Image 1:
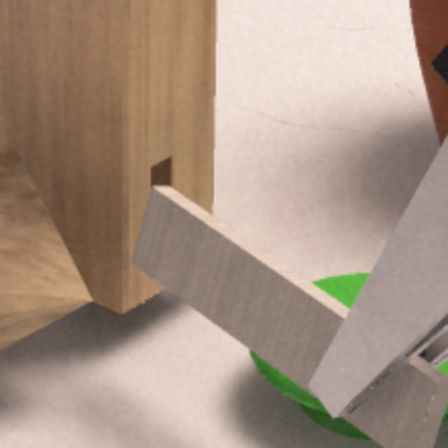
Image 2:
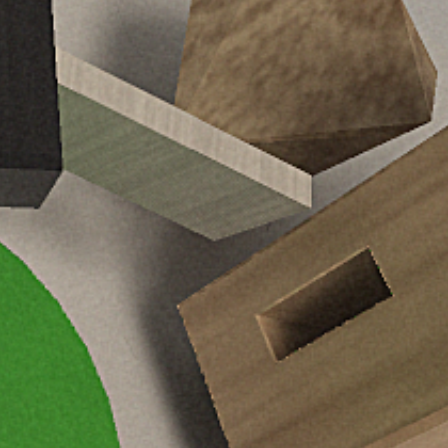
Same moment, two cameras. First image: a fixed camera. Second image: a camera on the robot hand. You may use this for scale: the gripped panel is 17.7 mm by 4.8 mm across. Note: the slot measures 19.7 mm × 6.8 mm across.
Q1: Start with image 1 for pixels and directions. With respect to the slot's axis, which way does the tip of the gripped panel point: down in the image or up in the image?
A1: up
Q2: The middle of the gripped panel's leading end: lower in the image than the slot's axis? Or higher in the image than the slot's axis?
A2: lower
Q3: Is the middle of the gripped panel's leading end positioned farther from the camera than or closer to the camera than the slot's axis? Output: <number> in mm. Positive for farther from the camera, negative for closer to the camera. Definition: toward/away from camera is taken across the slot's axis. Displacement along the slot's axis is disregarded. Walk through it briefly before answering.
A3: Image 1: tip at (149, 224), slot at (161, 202)
Image 2: tip at (262, 209), slot at (320, 305)
Let g be the gap along the axis, d the offset away from image 1's camera, and s the offset downward in image 1
s ≈ 5.3 mm
In image 1 it looks -0.7 mm out along the axis: 0.83 g + 0.56 d = -0.7
In image 2 it looks -11.2 mm across the axis (down is positive): 1.0 d + 0.02 s = -11.2
Solving: g = 6.8 mm, d = -11.3 mm
Answer: -11.3
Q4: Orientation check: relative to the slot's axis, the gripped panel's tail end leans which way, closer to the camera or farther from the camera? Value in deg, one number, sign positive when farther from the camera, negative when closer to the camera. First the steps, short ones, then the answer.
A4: If it were straight, the gripped panel would be seen about 56° from end-on
It's seen about 45° from end-on
Its tail end leans 56 - 45 = 11° closer to the camera, so its tip points farther from the camera
Answer: -11
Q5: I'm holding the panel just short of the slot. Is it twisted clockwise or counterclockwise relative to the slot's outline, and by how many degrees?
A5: Clockwise, 17 degrees.
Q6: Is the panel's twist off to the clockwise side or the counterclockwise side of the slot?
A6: clockwise
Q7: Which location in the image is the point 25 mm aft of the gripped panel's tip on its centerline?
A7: (219, 273)
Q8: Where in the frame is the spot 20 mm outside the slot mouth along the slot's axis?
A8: (234, 231)
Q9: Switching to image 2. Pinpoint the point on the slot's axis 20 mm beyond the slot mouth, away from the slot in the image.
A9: (215, 284)
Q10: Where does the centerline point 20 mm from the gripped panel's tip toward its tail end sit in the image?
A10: (146, 153)
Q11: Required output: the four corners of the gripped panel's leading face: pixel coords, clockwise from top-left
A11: (216, 211), (312, 176), (312, 208), (215, 241)
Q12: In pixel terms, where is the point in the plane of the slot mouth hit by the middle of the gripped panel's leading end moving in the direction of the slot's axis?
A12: (295, 218)
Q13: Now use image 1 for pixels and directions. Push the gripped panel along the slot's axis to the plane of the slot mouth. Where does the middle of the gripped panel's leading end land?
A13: (124, 214)
